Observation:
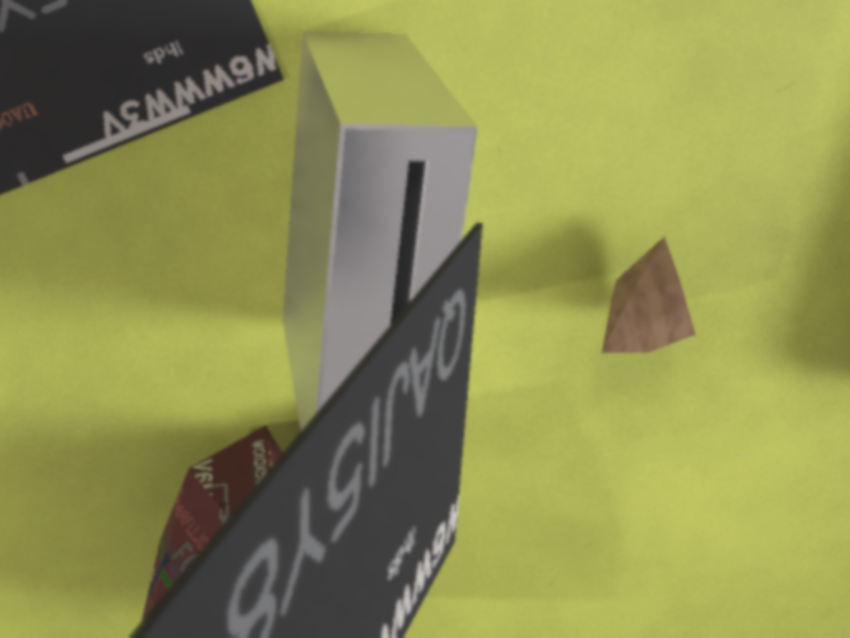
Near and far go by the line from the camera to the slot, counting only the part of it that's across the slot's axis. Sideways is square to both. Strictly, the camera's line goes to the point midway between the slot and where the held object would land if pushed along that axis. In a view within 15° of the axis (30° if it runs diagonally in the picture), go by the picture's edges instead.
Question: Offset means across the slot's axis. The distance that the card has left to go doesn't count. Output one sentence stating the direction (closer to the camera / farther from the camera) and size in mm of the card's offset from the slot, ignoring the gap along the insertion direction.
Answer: The card is 8.8 mm closer to the camera.
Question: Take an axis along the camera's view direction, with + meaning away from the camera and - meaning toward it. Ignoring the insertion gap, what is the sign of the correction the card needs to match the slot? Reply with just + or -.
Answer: +
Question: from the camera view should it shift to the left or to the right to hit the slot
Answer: to the left
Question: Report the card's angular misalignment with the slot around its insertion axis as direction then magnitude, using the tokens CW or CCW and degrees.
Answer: CCW 3
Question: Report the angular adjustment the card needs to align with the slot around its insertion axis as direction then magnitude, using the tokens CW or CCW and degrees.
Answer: CW 3
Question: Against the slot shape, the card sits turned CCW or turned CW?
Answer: CCW
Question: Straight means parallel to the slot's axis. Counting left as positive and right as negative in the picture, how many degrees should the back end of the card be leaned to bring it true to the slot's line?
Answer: -31°
